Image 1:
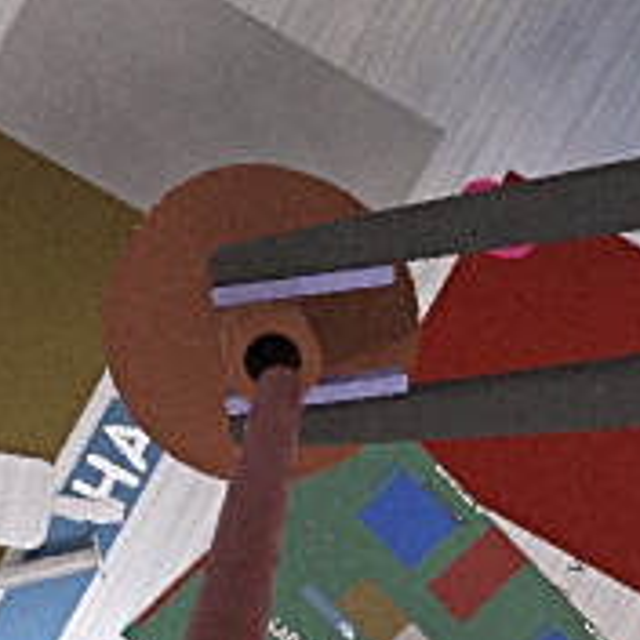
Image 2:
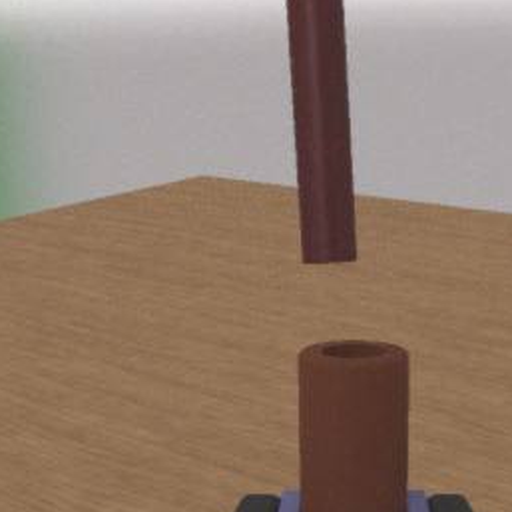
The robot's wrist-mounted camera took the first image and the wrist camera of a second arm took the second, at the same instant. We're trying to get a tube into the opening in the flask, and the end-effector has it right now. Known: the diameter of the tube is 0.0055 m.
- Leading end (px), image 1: (280,390)
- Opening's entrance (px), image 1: (272,361)
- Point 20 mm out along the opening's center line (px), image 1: (279,381)
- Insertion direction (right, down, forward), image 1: [0.01, -0.19, 0.98]
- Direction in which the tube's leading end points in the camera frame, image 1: [0.09, -0.25, 0.96]
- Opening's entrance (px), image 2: (353,350)
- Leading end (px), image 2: (330,262)
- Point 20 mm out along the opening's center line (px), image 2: (353,146)
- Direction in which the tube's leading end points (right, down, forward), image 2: [0.05, 0.98, 0.19]
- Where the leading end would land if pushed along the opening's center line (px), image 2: (330,351)
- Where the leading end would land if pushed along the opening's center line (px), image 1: (277,380)

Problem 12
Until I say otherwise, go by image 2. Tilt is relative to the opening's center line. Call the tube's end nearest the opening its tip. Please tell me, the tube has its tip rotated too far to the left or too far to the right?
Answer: Too far to the right.

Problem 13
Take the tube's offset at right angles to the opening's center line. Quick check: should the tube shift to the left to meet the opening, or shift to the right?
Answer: It should shift to the right.

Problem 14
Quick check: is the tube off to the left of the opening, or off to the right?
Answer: It's off to the left.

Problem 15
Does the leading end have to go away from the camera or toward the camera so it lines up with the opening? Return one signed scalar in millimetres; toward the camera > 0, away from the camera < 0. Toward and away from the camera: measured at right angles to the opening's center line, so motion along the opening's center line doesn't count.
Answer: -0.2

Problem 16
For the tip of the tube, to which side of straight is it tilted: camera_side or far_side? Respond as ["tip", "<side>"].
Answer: ["tip", "camera_side"]

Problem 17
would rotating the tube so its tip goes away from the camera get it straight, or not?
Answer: yes

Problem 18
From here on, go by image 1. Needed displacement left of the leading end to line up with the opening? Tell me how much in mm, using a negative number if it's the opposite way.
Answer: 0.5
